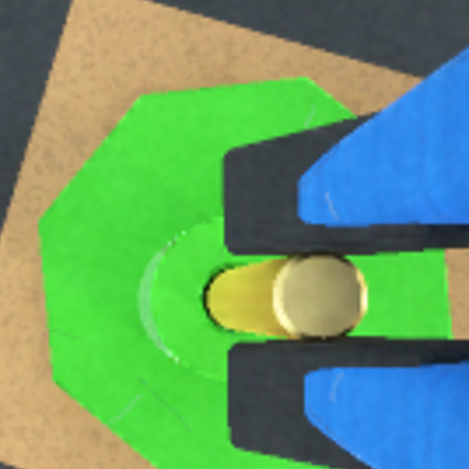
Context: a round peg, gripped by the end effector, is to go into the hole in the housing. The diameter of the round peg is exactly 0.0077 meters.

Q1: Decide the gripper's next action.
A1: It's lined up and straight, so guide it straight in.
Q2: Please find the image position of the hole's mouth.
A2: (234, 299)
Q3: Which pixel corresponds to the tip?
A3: (238, 299)
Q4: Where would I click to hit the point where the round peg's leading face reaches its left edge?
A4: (211, 299)
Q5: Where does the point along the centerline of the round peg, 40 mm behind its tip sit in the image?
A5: (318, 296)
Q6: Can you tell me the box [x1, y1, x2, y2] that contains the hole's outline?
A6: [202, 267, 266, 330]
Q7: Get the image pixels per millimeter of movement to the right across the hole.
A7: 8.0
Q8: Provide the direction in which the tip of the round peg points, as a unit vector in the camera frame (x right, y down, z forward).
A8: [0.06, 0.01, 1.00]
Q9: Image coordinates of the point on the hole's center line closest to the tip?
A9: (237, 298)
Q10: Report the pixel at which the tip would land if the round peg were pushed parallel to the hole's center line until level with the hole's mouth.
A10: (235, 299)
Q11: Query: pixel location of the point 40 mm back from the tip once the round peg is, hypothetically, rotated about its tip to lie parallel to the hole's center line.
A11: (318, 297)
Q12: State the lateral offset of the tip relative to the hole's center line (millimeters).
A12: 0.1 mm
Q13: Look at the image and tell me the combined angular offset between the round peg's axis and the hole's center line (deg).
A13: 0 degrees
